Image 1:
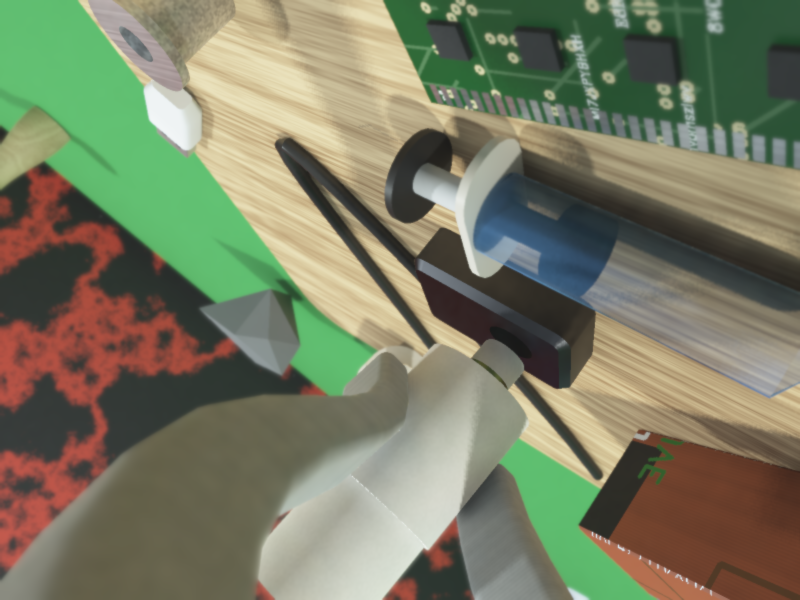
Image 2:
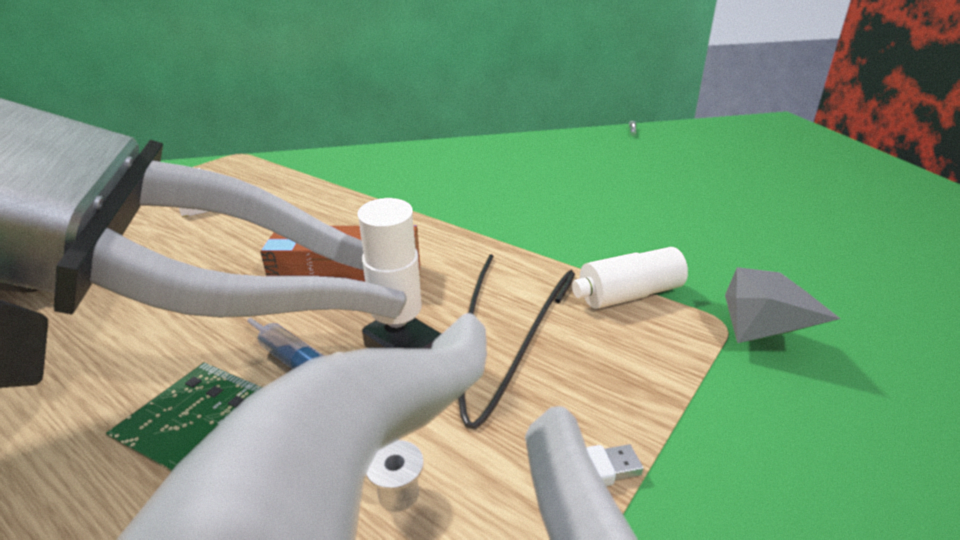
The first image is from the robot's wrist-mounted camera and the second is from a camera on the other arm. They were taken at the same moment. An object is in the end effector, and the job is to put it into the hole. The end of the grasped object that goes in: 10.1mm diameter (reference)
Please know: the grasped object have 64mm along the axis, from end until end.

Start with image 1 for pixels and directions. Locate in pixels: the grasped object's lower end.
[505, 354]
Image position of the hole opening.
[510, 342]
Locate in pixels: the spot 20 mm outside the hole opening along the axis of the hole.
[454, 419]
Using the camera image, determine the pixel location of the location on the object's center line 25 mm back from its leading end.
[428, 445]
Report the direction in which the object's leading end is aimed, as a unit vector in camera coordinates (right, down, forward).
[0.66, -0.70, 0.28]
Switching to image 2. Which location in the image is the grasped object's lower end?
[397, 320]
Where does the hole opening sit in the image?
[394, 326]
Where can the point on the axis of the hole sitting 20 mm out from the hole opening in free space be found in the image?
[390, 293]
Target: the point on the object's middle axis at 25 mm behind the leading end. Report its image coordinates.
[392, 281]
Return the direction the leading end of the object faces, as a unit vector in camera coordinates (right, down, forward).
[0.00, 0.81, 0.59]
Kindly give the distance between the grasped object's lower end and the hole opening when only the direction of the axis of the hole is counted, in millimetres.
2.2
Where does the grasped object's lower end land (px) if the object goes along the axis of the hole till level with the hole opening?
[397, 324]
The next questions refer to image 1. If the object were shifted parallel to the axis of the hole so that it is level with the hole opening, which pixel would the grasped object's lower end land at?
[511, 346]
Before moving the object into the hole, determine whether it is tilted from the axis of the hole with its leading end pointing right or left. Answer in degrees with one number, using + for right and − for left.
4
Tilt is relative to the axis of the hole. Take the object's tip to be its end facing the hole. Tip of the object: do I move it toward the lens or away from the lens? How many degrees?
Toward the lens, 2°
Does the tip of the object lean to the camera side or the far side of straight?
It leans to the far side, by 2°.
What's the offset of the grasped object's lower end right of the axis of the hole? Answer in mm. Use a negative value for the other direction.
0.7
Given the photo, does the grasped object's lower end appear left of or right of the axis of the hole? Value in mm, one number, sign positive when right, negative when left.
0.7
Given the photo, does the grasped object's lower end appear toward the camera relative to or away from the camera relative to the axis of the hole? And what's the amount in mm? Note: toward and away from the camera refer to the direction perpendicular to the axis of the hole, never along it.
2.0 mm away
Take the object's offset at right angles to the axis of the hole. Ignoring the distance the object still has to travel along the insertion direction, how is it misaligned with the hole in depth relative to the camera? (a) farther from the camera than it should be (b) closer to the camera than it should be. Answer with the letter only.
a
